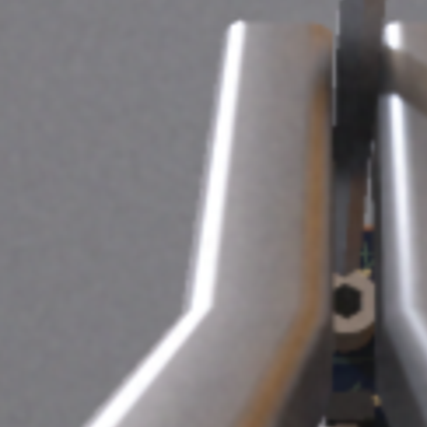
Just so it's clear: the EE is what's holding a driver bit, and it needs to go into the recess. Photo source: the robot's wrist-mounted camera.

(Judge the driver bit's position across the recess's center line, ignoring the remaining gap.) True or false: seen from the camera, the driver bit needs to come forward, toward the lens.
False
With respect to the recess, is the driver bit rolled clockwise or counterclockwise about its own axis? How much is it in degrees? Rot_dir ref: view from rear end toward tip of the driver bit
3° clockwise
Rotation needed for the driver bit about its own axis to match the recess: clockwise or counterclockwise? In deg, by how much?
3° counterclockwise
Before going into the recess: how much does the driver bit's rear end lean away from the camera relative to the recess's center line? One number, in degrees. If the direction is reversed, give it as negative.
-2
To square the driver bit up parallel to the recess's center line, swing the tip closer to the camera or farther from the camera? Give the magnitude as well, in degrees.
2° closer
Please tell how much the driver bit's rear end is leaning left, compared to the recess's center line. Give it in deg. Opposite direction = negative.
1
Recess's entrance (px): [346, 300]
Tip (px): [343, 261]
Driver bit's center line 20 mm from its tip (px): [349, 173]
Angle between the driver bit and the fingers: 92°
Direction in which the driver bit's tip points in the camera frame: [-0.02, 0.58, 0.81]
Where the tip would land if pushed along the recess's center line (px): [337, 320]
